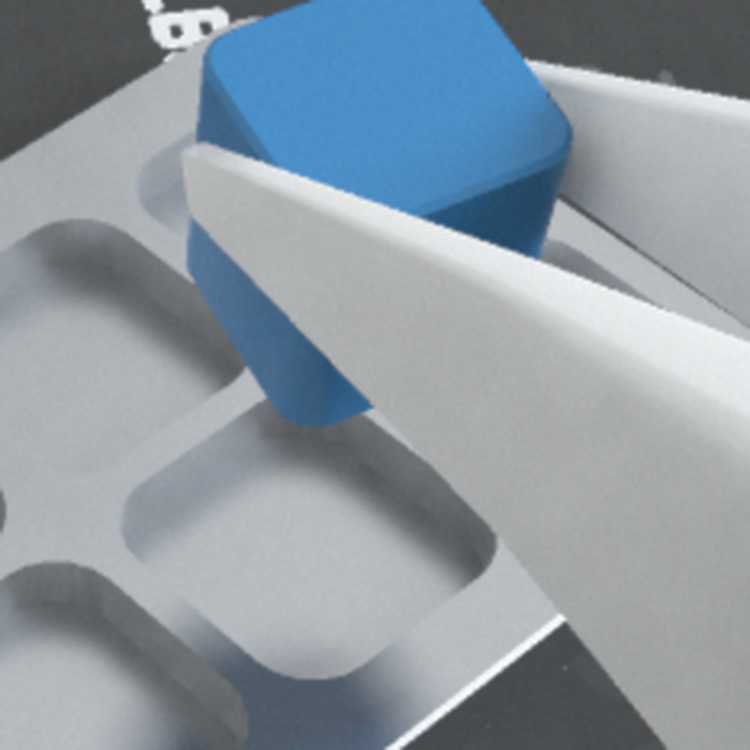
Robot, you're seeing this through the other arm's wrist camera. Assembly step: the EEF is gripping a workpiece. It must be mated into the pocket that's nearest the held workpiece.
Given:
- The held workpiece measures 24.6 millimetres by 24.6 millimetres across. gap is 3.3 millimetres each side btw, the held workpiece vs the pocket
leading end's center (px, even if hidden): (349, 297)
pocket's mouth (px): (307, 529)
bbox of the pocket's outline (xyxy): [89, 369, 528, 705]
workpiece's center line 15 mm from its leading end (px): (368, 189)
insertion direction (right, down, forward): [0.03, 0.58, 0.81]
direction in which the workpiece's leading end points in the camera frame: [0.05, 0.48, 0.88]
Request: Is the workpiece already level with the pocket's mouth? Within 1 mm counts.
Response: no
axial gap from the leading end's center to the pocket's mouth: 30.5 mm
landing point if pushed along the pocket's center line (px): (314, 511)
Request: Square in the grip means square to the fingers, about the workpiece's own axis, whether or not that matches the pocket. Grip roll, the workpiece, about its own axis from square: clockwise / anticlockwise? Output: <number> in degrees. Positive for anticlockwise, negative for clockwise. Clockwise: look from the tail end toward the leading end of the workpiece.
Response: 0
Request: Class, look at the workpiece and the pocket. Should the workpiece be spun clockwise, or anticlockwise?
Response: anticlockwise
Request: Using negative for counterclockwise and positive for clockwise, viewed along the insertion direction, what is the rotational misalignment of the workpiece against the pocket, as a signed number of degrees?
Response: +17°
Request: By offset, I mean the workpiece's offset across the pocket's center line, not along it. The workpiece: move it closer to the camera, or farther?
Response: Closer
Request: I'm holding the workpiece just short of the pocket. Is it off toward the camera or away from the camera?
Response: It's off away from the camera.
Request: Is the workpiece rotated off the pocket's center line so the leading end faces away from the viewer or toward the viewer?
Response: away
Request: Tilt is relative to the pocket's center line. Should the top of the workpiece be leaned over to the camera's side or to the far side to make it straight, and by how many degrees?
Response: To the far side, 7 degrees.
